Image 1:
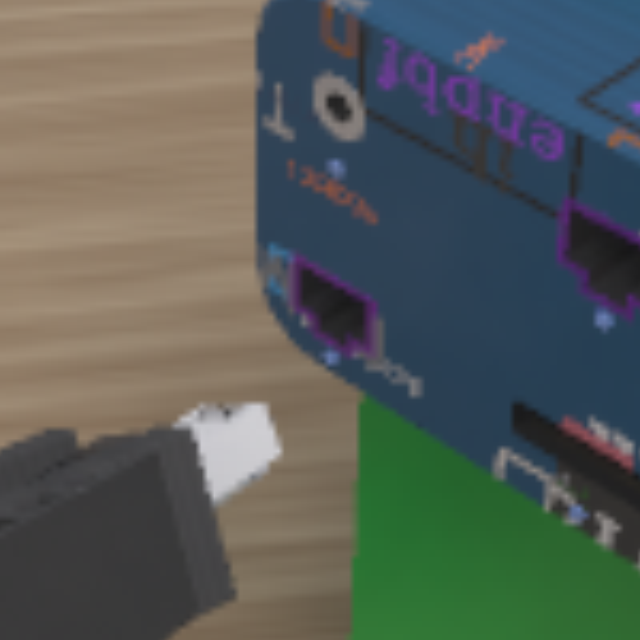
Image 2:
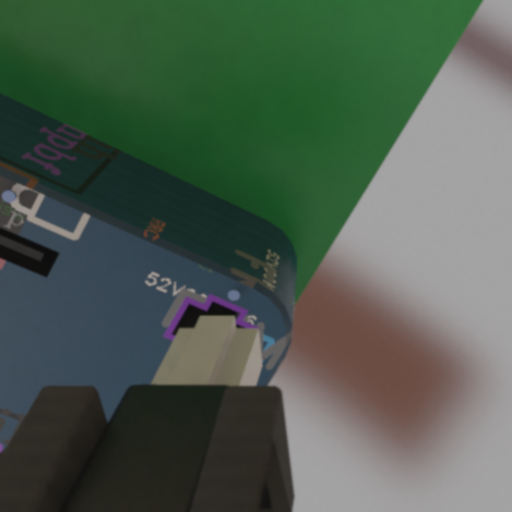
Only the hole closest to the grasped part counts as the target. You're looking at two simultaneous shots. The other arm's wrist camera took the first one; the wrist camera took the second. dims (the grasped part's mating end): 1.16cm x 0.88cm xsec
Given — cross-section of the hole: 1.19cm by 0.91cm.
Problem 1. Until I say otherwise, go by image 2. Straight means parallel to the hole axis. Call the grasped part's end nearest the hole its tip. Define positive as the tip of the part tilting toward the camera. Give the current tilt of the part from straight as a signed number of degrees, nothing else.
5
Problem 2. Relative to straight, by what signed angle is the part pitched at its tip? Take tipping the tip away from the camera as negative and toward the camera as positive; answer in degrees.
+5°
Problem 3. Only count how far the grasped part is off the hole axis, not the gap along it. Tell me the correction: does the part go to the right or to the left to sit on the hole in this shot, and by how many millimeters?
To the left, 2.1 millimeters
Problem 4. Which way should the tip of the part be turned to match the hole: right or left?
Left
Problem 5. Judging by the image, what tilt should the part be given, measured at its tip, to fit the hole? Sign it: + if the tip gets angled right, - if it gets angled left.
-6°
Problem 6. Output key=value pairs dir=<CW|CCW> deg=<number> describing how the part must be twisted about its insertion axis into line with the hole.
dir=CW deg=32
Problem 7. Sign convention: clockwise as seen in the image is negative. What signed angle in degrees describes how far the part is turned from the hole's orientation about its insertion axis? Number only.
32
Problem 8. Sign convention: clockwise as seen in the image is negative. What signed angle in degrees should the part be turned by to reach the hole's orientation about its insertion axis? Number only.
-32
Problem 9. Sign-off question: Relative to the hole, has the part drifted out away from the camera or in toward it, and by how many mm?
In toward the camera, 9.6 mm
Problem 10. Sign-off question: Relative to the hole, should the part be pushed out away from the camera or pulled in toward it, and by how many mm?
Out away from the camera, 9.6 mm
